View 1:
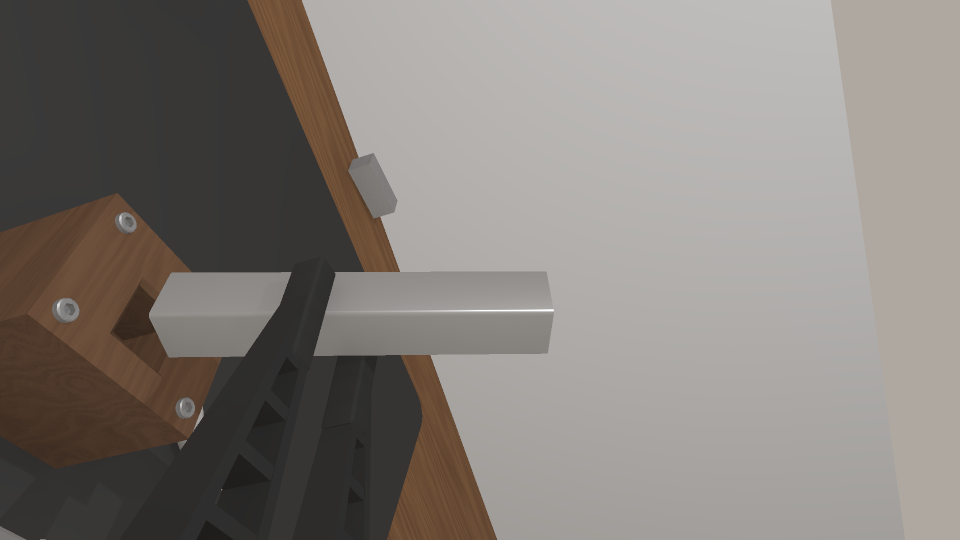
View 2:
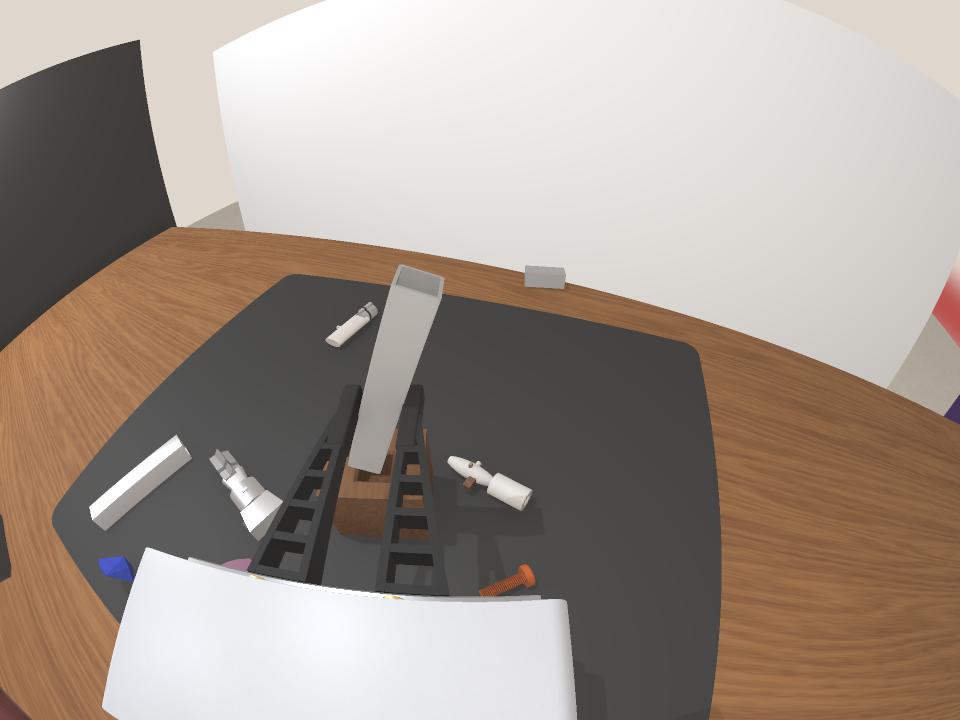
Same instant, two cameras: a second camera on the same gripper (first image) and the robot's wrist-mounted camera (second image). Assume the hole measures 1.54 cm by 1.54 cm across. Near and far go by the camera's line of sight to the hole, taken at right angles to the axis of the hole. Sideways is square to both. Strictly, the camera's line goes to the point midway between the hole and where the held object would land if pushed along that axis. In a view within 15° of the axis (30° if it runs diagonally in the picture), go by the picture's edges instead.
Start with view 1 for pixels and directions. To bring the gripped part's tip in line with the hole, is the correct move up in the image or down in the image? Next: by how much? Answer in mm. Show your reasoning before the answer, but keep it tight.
Tip at [170, 314], hole at [153, 328]
Gap along the axis ≈ 6.8 mm
Pushed straight in, it lands at [147, 321]
Its miss has a component of 8.2 px up in the image
Scale that way ≈ 4.11 px/mm
Offset = 8.2 / 4.11 = 2.0 mm
=> 2.0 mm down

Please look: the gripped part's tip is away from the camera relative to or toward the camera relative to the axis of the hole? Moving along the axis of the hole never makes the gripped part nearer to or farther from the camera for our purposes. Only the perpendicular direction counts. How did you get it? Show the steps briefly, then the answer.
View 1: tip at [170, 314], hole at [153, 328]
View 2: tip at [366, 456], hole at [374, 466]
Let g be the gap along the axis, d the offset away from view 1's camera, and s the offset downward in view 1
s ≈ -2.0 mm
In view 1 it looks 4.3 mm out along the axis: 0.75 g + 0.67 d + 0.01 s = 4.3
In view 2 it looks -2.0 mm across the axis (right is positive): 0.88 d + 0.47 s = -2.0
Solving: g = 6.8 mm, d = -1.2 mm
=> toward

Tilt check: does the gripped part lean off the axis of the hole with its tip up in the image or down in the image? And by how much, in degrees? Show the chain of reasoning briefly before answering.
Tip at [170, 314]
50 mm back along its center line: [380, 313]
If it were straight, that would be at [358, 263]
The difference has a component of 56.3 px down in the image
At about 4.29 px/mm, that's 56.3 / 4.29 = 13.1 mm
Its back end leans asin(13.1 / 50) = 15° that way, so its tip points up in the image
=> 15 degrees up

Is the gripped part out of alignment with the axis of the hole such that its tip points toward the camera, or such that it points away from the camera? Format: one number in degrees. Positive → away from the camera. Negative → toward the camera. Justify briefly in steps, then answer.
If it were straight, the gripped part would be seen about 50° from end-on
It's seen about 65° from end-on
Its back end leans 65 - 50 = 15° away from the camera, so its tip points toward the camera
=> -15
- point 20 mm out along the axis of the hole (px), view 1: [223, 309]
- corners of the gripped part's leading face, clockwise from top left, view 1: [172, 270], [190, 314], [169, 359], [147, 315]
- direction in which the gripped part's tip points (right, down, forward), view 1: [-1.00, 0.00, -0.04]
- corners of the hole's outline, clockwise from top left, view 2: [361, 452], [392, 452], [389, 480], [356, 479]
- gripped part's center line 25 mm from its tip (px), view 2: [376, 422]
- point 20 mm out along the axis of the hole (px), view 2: [365, 439]
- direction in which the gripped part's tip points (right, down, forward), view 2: [-0.35, 0.72, 0.59]
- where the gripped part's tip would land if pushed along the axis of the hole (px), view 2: [369, 465]
